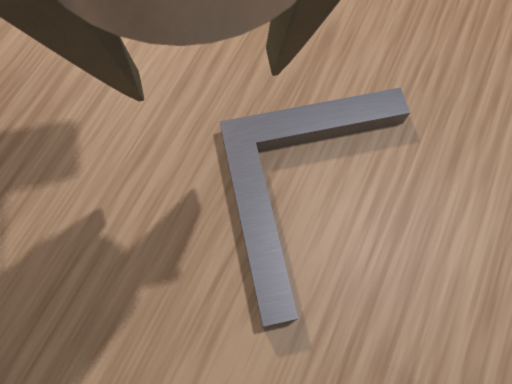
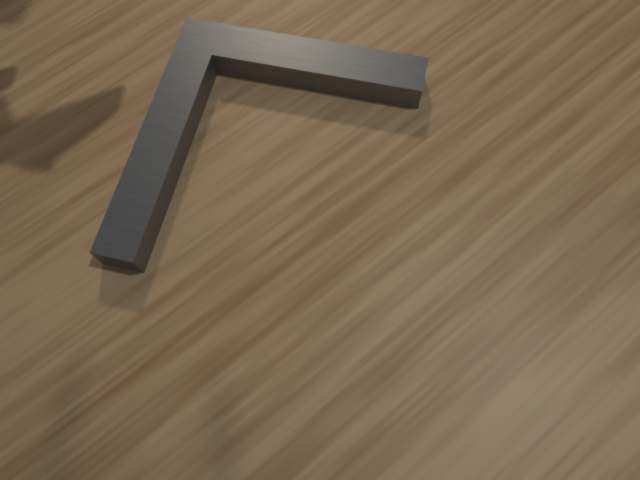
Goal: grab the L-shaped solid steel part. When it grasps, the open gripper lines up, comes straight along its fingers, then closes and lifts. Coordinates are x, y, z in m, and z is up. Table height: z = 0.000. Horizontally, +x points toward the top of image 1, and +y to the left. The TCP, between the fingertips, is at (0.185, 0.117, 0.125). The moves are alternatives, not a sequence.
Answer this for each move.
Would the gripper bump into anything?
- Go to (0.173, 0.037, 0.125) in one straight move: No.
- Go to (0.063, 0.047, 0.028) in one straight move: No.
